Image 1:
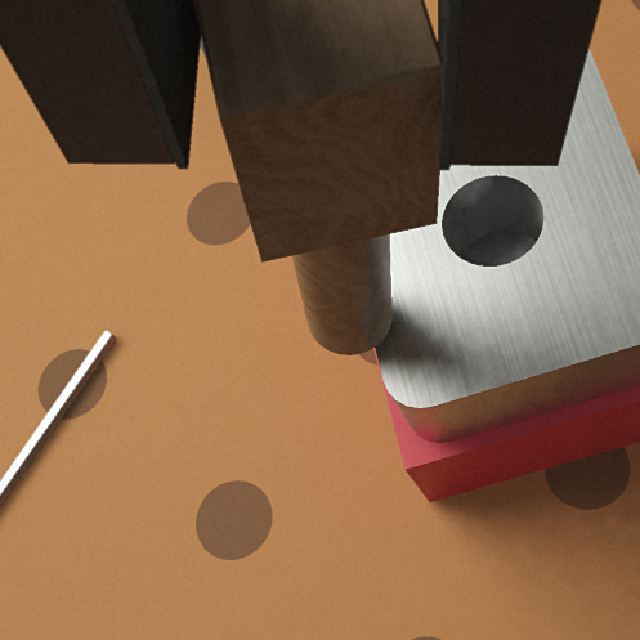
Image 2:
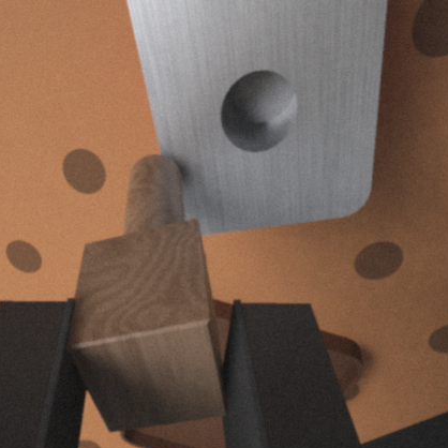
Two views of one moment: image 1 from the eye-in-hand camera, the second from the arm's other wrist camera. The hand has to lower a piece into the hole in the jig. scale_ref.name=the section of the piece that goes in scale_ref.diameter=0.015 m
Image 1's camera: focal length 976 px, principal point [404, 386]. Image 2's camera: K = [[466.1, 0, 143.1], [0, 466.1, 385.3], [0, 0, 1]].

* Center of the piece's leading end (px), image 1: [349, 315]
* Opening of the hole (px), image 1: [492, 220]
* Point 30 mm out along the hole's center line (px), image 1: [473, 125]
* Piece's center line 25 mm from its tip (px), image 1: [340, 247]
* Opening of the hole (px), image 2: [258, 113]
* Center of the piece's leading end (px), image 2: [155, 182]
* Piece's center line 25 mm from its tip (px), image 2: [154, 227]
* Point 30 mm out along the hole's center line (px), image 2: [251, 164]
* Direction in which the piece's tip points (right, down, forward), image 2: [0.02, -0.74, 0.68]
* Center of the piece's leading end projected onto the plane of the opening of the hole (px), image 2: [157, 177]
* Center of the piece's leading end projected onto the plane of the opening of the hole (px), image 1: [353, 322]

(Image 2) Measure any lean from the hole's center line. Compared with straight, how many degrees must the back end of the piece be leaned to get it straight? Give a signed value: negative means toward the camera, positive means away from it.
+3.2°

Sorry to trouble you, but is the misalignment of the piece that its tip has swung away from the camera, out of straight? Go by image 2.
Yes

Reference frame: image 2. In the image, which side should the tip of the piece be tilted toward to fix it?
Right

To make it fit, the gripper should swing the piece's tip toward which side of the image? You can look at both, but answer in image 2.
Right

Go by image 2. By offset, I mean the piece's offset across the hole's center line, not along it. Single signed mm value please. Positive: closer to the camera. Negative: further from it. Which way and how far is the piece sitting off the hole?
-22.9
